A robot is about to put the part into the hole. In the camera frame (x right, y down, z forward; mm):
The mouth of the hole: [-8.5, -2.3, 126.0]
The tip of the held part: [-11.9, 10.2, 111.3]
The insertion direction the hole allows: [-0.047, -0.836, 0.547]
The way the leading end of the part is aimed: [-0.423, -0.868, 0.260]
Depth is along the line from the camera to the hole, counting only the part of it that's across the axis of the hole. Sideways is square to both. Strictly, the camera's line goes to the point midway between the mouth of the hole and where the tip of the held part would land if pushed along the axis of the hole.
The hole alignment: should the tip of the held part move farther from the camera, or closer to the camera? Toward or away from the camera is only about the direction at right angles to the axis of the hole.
Farther
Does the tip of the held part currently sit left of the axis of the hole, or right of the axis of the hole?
Left
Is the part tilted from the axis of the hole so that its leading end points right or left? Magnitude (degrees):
Left, 23.5°
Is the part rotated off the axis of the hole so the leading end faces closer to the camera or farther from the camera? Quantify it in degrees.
Closer, 14.5°
